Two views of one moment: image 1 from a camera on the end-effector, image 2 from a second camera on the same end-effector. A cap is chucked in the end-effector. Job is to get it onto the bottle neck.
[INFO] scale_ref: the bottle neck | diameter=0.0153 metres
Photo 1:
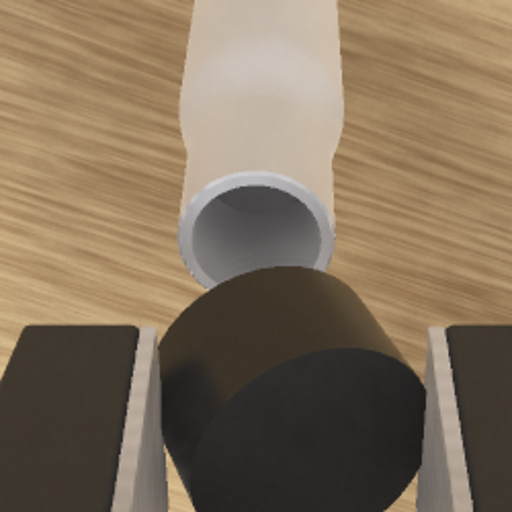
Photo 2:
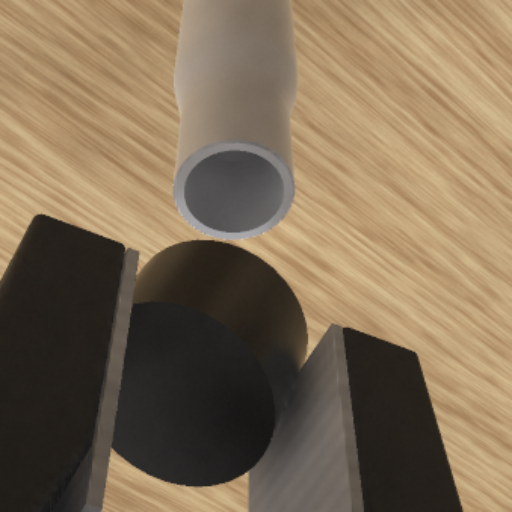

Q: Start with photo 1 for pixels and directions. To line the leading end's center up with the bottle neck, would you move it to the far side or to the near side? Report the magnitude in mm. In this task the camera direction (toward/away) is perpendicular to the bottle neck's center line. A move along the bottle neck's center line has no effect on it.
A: 1.4 mm to the far side

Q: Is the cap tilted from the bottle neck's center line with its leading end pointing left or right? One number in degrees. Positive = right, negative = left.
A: -21

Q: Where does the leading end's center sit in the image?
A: (261, 366)

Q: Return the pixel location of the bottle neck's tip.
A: (256, 241)

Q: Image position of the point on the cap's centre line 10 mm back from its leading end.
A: (305, 440)

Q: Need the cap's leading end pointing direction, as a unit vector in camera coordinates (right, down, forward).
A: [-0.35, -0.53, 0.77]

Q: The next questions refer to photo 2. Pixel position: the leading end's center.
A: (218, 323)

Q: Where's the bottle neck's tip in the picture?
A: (234, 192)

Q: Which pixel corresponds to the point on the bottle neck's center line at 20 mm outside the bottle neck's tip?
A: (232, 306)

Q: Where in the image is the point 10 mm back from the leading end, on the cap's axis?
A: (182, 383)

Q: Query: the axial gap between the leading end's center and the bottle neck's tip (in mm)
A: 21.6

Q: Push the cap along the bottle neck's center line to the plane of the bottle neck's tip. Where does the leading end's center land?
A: (222, 197)

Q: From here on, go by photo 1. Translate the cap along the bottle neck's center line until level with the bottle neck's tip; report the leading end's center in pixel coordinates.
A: (266, 229)

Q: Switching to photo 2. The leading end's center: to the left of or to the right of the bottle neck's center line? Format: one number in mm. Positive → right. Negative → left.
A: -1.4

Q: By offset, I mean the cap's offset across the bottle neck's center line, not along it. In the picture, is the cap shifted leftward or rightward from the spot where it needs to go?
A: It's shifted leftward.
